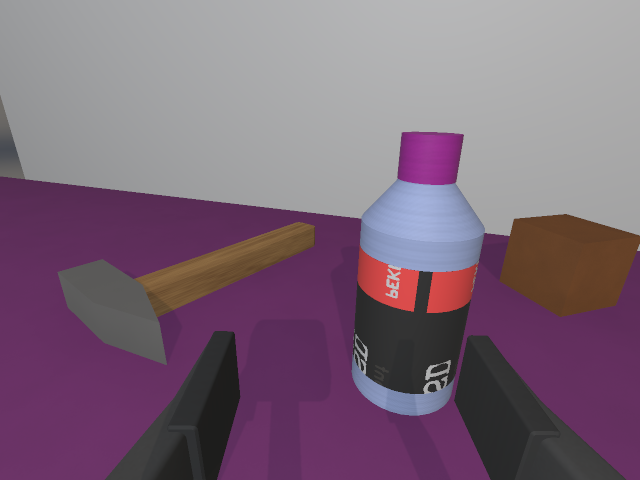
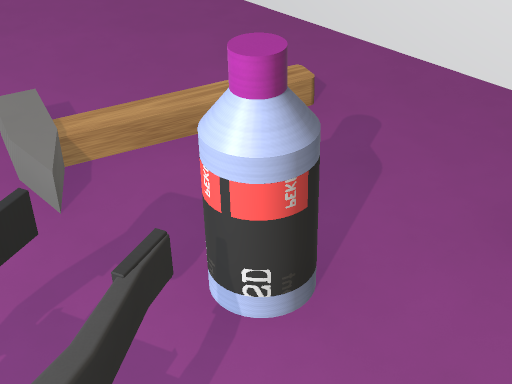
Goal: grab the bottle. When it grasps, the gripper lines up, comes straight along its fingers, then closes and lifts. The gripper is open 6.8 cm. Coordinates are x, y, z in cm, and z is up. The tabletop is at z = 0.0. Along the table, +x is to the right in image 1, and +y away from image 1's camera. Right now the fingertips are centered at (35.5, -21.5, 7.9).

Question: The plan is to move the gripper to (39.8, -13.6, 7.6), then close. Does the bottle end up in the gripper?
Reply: Yes.

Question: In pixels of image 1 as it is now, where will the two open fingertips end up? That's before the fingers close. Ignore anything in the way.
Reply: (353, 264) and (481, 267)

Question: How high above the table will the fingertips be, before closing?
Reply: 7.6 cm
